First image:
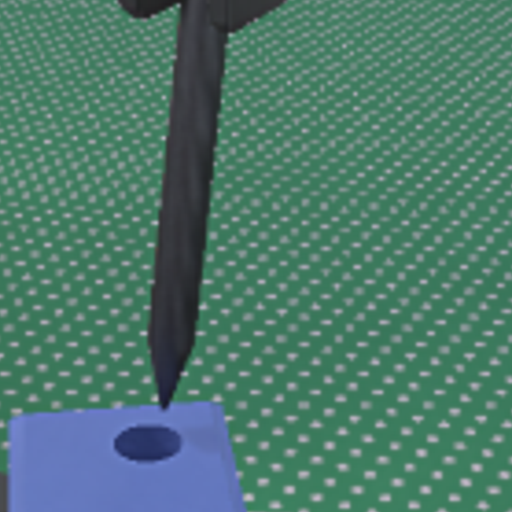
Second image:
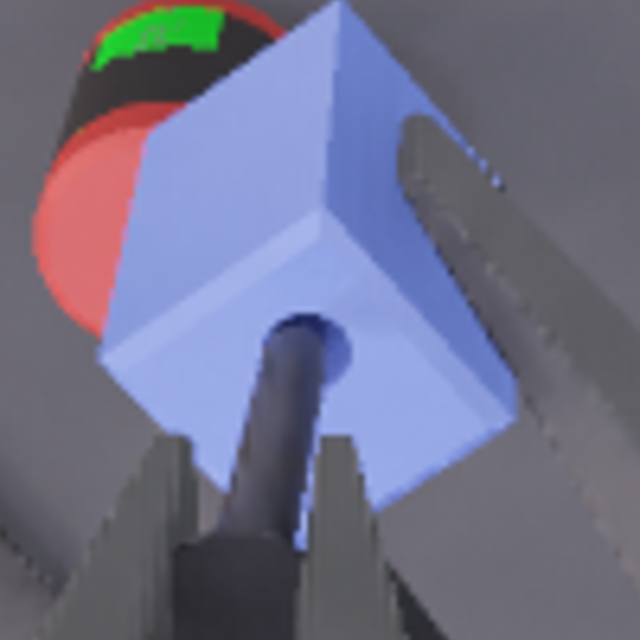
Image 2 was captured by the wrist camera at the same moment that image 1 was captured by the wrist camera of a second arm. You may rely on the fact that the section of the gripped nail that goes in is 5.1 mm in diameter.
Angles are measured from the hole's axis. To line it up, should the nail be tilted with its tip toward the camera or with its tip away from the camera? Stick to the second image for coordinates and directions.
Tilt it 14° with its tip toward the camera.

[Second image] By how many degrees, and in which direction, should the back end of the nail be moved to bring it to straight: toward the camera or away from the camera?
14°, away from the camera

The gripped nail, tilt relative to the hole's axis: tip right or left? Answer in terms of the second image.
right

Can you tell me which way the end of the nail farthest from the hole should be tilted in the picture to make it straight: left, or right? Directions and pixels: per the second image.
Right

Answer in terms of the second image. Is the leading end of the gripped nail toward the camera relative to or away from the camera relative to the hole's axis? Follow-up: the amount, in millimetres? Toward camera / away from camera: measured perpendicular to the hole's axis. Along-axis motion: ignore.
3 mm toward

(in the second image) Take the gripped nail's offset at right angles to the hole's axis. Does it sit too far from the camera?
No.

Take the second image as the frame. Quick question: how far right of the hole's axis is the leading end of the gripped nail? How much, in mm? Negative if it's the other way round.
-1

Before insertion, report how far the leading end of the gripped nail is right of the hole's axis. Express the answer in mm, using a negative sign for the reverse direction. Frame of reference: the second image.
-1
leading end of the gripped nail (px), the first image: (163, 409)
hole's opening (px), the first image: (148, 443)
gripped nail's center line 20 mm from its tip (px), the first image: (183, 223)
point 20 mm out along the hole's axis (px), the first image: (143, 269)
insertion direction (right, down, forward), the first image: [0.00, 0.90, 0.44]
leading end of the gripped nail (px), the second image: (301, 329)
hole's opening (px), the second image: (306, 352)
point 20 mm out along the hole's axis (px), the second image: (293, 497)
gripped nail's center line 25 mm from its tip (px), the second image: (278, 436)
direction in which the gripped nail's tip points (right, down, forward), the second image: [0.01, -0.16, 0.99]
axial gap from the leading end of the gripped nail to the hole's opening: 2 mm
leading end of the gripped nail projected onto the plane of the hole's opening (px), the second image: (302, 314)
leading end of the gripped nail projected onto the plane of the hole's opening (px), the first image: (164, 427)

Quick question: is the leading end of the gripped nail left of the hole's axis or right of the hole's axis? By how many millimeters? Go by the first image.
2 mm right

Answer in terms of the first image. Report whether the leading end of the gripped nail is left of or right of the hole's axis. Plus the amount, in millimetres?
2 mm right
